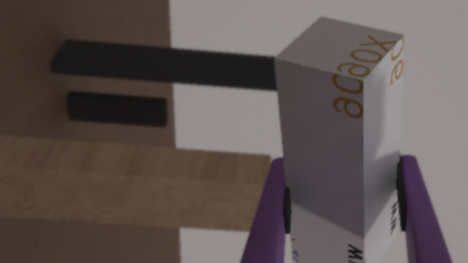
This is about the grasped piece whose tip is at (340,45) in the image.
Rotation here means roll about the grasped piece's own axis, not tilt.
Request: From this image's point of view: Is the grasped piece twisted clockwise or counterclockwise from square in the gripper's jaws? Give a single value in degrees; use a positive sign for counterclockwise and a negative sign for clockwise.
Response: -27

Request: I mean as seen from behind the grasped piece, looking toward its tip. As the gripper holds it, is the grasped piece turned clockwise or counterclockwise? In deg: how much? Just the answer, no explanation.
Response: Counterclockwise, 27 degrees

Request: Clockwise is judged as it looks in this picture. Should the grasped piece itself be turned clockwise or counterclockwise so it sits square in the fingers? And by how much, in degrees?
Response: Counterclockwise, 27 degrees

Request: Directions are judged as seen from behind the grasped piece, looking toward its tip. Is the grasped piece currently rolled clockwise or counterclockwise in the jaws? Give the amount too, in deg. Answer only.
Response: Counterclockwise, 27 degrees
